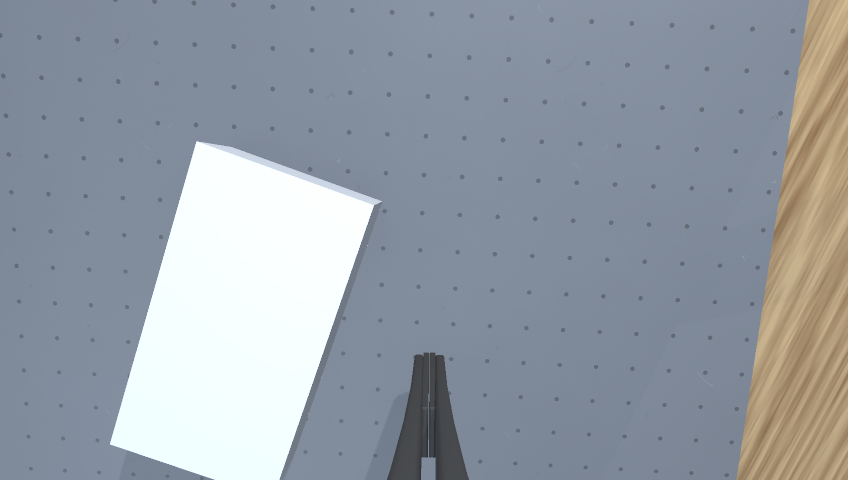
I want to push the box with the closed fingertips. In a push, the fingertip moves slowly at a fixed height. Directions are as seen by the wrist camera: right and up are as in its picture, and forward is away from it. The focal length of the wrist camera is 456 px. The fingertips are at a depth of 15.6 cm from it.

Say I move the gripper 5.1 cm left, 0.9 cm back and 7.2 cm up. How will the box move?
It slides, and turns counterclockwise by about 35° (seen from above).

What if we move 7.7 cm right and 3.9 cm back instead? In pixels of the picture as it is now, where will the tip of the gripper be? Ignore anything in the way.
[730, 419]
